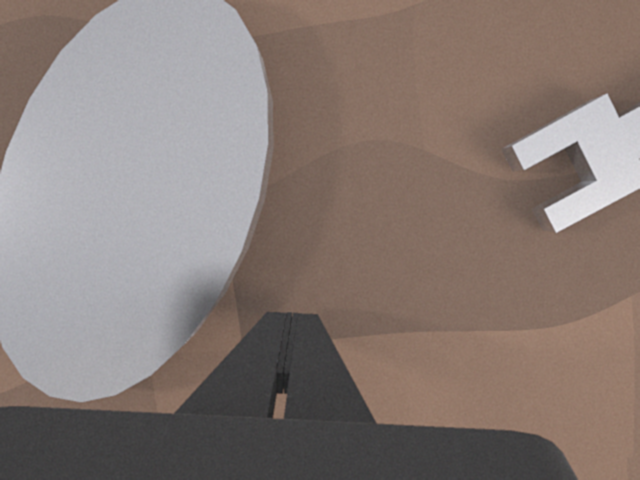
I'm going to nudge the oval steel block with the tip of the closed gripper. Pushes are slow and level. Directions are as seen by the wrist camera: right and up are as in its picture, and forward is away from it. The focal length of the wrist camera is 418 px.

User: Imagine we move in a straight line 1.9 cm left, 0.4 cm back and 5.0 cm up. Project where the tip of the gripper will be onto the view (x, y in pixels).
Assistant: [234, 176]

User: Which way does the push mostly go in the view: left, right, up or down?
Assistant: up

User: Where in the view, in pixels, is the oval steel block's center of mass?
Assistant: [134, 202]

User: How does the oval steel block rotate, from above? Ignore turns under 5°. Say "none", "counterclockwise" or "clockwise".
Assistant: counterclockwise
